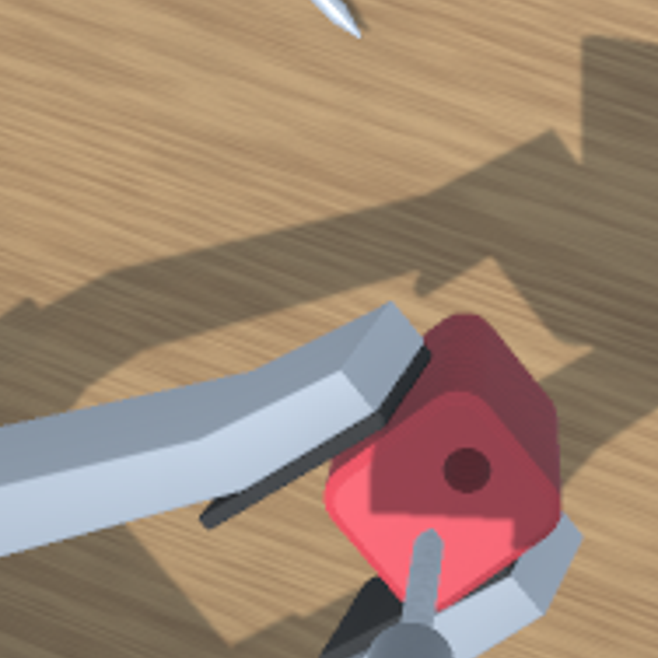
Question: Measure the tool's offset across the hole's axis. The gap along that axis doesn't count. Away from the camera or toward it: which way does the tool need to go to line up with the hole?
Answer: toward
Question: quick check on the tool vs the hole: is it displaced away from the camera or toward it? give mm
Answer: away from the camera, 4.5 mm
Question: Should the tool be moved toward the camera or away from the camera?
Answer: toward the camera
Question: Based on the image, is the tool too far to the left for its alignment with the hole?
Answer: Yes
